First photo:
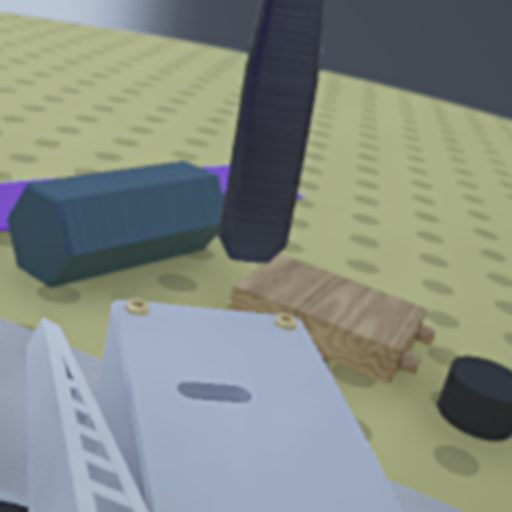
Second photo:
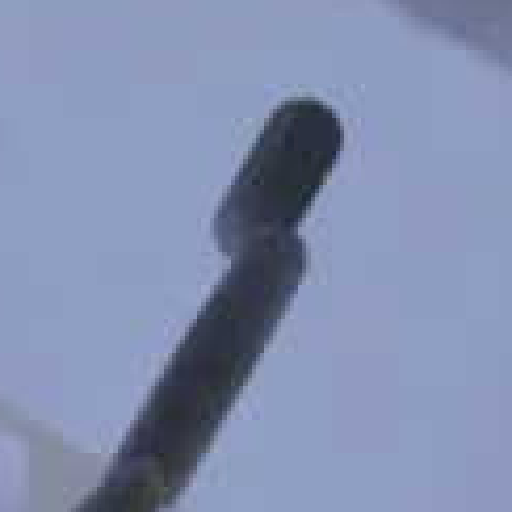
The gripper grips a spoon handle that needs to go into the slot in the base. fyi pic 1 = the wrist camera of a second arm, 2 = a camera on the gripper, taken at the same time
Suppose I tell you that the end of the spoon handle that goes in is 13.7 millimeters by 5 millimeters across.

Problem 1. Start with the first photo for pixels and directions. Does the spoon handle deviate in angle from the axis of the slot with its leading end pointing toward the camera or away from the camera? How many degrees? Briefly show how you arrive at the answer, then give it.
If it were straight, the spoon handle would be seen about 69° from end-on
It's seen about 71° from end-on
Its back end leans 71 - 69 = 2° away from the camera, so its leading end points toward the camera
Answer: toward, 2°

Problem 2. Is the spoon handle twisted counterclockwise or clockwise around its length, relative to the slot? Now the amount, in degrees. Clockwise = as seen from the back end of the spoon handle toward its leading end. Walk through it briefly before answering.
Across its leading end, its midline runs from [227, 257] to [269, 261]
Matched to the slot, that would run from [227, 257] to [269, 261]
So it's rolled about 0°
Answer: 0°

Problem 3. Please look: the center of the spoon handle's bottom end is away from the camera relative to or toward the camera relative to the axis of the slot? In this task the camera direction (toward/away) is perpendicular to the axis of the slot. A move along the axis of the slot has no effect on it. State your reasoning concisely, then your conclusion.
The first photo: leading end at [248, 259], slot at [214, 392]
The second photo: leading end at [252, 296], slot at [277, 183]
Let g be the gap along the axis, d the offset away from the first photo's camera, and s the offset to the right in the first photo
s ≈ 0.5 mm
In the first photo it looks 25.3 mm out along the axis: 0.87 g + 0.5 d = 25.3
In the second photo it looks 4.2 mm across the axis (right is positive): 0.99 d - 0.12 s = 4.2
Solving: g = 26.6 mm, d = 4.3 mm
Answer: away

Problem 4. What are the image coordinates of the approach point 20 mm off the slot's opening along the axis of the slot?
[236, 300]

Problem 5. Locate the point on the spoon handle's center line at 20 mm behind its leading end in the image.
[268, 156]

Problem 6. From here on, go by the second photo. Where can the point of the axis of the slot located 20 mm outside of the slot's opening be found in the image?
[235, 231]

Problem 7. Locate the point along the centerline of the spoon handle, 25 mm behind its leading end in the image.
[203, 381]

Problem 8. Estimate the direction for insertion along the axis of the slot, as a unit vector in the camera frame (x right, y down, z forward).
[0.23, -0.31, 0.93]

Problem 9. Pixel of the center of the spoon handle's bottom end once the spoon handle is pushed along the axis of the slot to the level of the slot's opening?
[307, 226]

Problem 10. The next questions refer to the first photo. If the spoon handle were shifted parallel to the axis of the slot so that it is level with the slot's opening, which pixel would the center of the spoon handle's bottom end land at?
[219, 382]
